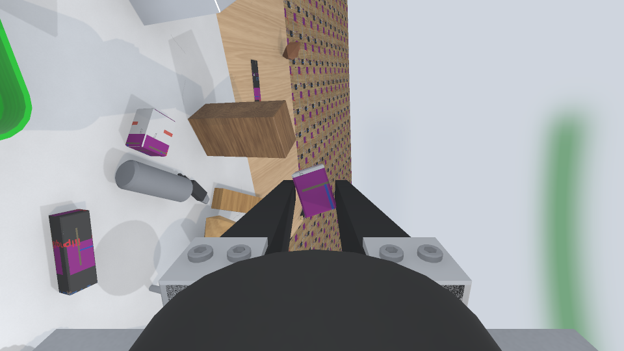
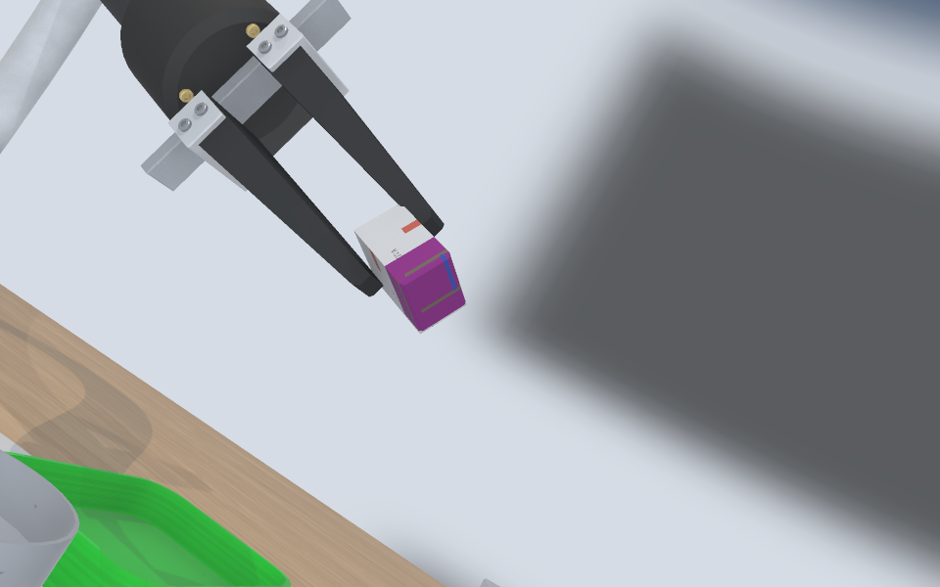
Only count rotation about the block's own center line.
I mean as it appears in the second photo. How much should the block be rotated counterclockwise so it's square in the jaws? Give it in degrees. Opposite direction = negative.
18
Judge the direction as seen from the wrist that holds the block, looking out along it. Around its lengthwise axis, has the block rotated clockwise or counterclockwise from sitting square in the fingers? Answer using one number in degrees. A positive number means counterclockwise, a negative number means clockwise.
18
